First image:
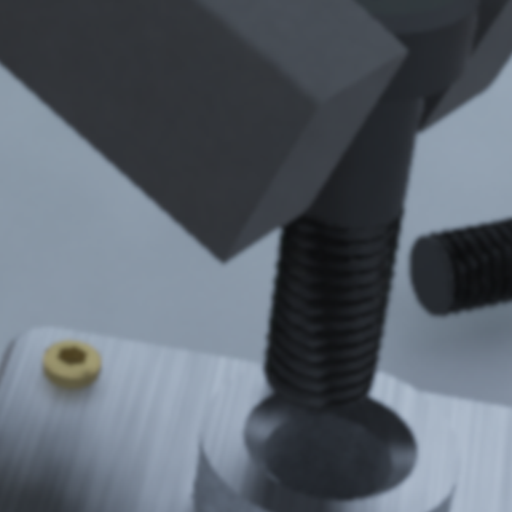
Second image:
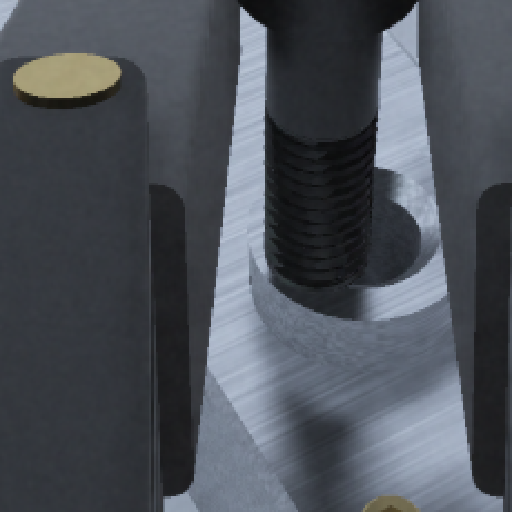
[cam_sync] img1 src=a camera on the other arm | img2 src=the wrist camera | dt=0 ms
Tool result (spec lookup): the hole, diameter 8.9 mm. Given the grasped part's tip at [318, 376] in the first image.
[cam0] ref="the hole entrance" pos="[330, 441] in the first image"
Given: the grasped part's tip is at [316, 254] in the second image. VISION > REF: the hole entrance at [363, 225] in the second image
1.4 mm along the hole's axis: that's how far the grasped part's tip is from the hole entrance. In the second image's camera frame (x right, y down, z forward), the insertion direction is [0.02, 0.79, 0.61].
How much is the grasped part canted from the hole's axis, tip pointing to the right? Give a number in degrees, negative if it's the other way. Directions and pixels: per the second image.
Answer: -2
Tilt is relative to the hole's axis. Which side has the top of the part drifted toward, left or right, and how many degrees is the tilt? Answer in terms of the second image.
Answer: Right, 2°
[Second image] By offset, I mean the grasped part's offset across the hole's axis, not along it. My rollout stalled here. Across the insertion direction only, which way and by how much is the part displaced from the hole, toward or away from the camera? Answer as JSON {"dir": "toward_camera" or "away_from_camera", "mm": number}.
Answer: {"dir": "toward_camera", "mm": 4}
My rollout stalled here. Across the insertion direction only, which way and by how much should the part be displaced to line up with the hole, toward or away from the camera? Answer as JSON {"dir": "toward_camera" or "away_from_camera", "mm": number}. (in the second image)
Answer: {"dir": "away_from_camera", "mm": 4}
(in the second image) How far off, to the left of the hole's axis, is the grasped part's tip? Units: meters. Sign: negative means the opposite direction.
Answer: 0.004
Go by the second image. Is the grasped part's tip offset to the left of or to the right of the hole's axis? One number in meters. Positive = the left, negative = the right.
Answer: 0.004
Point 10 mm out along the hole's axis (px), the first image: [350, 325]
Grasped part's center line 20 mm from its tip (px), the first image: [353, 141]
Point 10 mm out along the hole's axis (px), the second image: [364, 134]
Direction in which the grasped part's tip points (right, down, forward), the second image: [-0.01, 0.80, 0.60]
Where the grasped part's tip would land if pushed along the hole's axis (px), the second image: [316, 266]
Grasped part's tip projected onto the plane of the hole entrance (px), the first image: [315, 391]
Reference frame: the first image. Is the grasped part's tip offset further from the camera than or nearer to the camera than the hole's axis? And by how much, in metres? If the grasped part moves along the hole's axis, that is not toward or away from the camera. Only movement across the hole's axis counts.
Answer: 0.005 m further
